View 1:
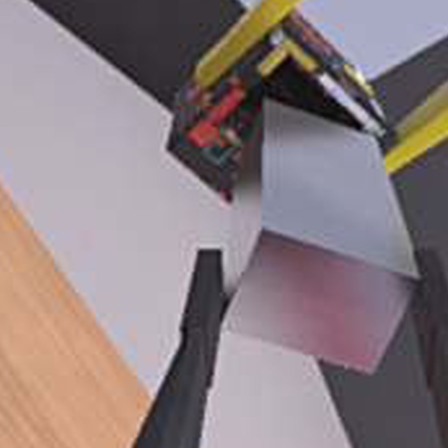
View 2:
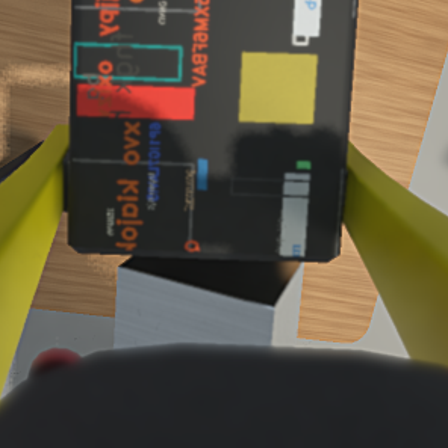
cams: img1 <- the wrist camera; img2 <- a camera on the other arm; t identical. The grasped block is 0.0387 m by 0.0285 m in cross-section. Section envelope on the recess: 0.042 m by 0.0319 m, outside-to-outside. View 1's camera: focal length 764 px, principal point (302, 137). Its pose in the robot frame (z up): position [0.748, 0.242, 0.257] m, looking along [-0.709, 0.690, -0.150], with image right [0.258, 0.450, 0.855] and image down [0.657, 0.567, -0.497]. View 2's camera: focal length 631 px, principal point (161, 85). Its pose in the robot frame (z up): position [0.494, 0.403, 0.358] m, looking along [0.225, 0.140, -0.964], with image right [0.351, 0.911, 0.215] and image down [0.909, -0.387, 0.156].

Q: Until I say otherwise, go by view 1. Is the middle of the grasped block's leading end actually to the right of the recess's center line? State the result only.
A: Yes

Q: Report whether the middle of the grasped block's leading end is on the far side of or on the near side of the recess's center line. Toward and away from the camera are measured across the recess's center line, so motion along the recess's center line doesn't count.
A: Far side

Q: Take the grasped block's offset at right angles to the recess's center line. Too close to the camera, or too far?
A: Too far.

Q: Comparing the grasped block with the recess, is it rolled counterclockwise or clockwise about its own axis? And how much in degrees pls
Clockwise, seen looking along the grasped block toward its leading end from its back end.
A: Counterclockwise, 24 deg

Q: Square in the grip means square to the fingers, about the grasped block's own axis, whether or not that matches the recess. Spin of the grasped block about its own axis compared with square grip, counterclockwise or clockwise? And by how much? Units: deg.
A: Clockwise, 21 deg

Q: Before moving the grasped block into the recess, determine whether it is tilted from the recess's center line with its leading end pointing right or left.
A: Right

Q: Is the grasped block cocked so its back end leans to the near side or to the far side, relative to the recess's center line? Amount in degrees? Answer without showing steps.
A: 0 deg
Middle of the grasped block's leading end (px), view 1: (304, 156)
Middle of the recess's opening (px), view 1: (296, 131)
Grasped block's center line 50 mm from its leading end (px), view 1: (312, 229)
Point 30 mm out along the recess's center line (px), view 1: (303, 166)
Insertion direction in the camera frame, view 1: [-0.08, -0.36, 0.93]
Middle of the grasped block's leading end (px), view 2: (214, 262)
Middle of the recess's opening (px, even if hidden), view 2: (196, 223)
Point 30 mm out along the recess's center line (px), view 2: (191, 339)
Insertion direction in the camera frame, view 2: [0.03, -0.99, -0.12]
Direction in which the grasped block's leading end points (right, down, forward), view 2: [0.06, -0.98, -0.16]
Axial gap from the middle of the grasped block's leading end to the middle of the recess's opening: 10.5 mm
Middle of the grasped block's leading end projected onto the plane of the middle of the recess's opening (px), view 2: (215, 221)
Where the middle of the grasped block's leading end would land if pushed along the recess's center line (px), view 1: (302, 144)
